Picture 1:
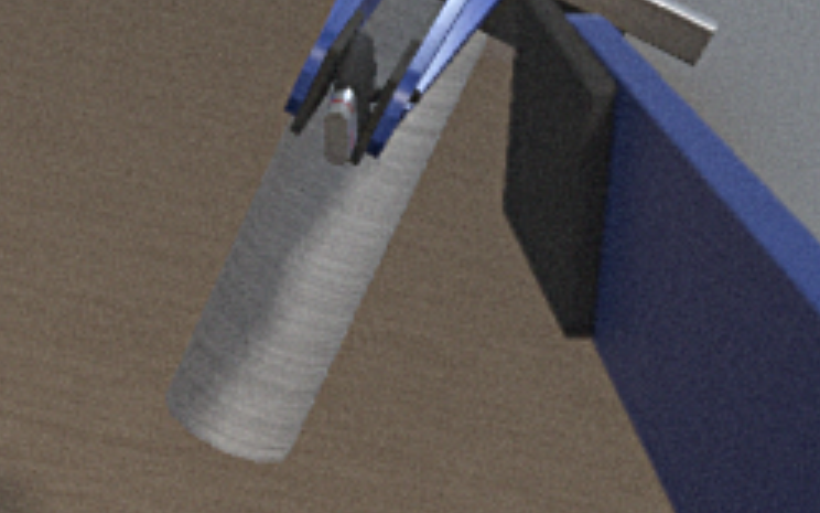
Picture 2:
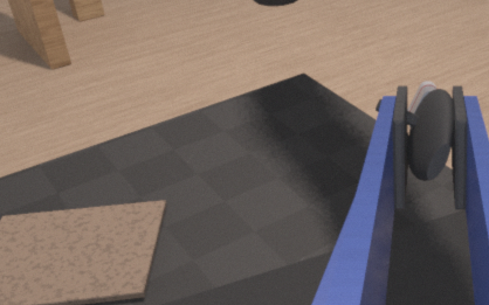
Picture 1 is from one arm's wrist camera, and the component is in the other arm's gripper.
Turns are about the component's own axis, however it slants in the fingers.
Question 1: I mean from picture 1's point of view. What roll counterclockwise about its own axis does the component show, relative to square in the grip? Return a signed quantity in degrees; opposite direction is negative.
26
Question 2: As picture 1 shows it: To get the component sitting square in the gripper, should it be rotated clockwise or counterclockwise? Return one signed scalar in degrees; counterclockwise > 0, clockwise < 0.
-26
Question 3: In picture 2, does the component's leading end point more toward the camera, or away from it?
away
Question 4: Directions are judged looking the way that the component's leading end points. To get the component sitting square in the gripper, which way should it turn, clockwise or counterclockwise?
counterclockwise
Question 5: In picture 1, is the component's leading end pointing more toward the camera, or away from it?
toward
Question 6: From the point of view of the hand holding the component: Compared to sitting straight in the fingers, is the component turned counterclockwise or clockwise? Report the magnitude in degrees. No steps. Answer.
26° clockwise
